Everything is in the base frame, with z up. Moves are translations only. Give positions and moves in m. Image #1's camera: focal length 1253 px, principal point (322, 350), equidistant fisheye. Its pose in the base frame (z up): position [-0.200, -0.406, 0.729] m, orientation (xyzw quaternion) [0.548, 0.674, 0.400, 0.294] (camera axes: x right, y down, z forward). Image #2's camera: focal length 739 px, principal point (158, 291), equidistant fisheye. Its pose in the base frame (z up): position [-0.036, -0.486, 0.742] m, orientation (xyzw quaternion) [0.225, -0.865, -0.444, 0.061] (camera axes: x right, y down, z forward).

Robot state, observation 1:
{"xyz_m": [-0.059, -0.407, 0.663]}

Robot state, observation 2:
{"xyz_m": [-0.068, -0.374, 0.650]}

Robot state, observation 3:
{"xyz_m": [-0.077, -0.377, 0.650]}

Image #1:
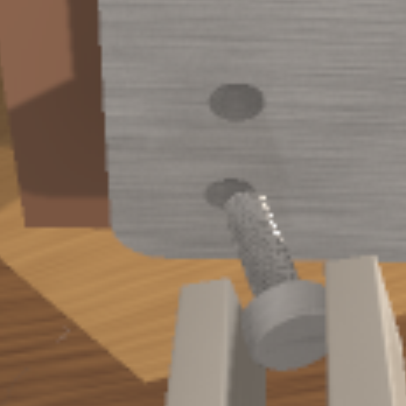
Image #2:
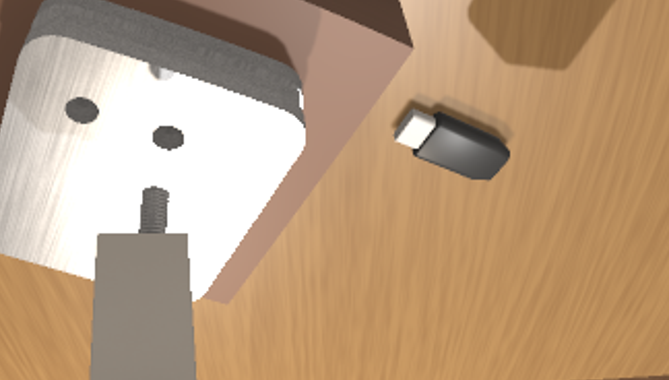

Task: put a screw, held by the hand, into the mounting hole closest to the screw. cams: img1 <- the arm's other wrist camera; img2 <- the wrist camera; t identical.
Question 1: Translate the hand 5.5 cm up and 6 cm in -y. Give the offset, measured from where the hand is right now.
[0.000, -0.060, 0.055]
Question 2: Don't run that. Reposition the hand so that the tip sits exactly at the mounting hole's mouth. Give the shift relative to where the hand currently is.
[-0.001, -0.001, -0.017]
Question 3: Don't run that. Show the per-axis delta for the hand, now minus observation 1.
[-0.018, 0.030, -0.013]
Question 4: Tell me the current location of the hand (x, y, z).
[-0.077, -0.377, 0.650]
